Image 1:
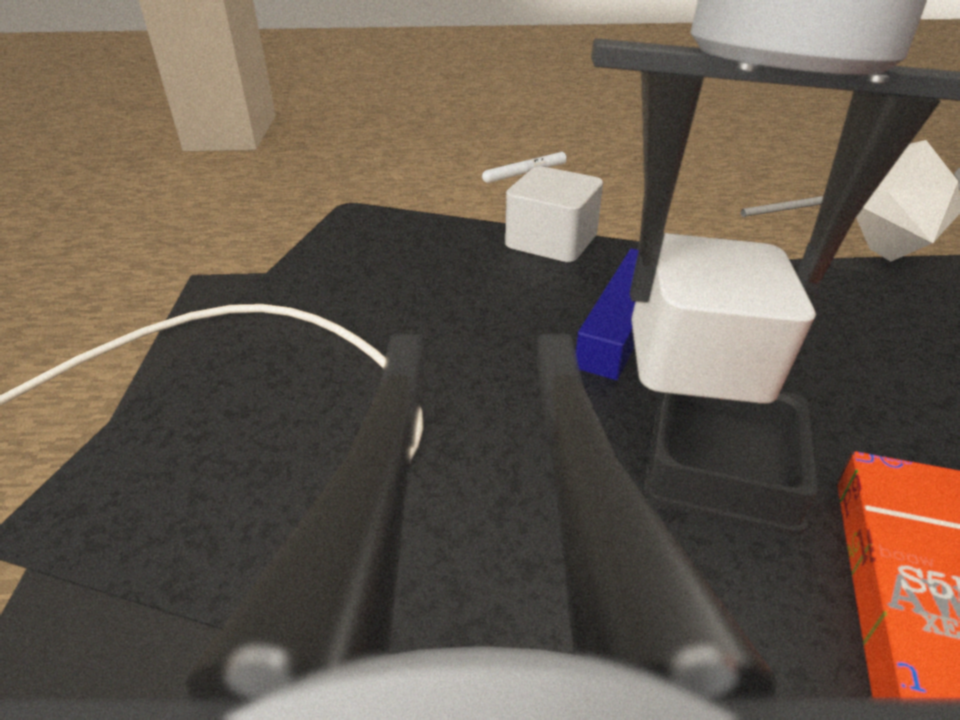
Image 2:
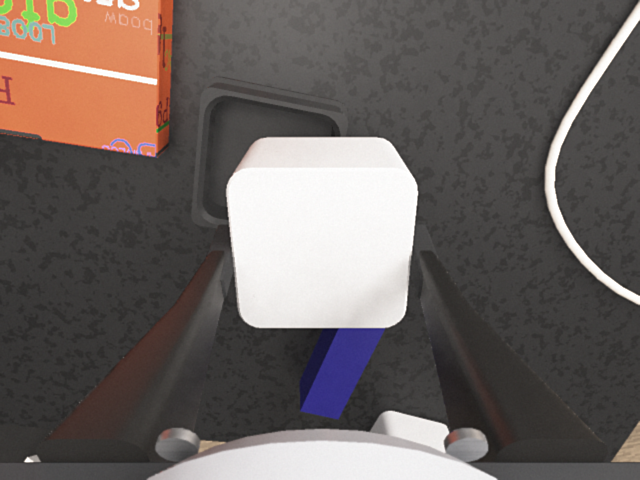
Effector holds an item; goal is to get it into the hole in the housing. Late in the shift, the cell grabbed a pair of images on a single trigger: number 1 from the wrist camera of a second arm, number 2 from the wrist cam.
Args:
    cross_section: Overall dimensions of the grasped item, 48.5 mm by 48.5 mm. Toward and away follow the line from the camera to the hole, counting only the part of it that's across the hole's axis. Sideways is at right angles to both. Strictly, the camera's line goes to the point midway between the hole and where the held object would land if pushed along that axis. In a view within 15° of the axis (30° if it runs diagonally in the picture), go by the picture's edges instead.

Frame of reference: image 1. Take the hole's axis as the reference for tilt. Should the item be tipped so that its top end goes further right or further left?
left

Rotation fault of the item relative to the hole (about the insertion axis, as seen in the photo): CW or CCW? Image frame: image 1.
CCW

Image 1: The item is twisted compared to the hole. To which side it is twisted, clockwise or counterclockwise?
Counterclockwise

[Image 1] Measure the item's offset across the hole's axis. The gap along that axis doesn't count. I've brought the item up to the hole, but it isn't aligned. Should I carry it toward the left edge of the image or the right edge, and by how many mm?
The right edge, 20 mm

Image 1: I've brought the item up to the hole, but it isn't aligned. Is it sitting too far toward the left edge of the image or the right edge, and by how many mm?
The left edge, 20 mm
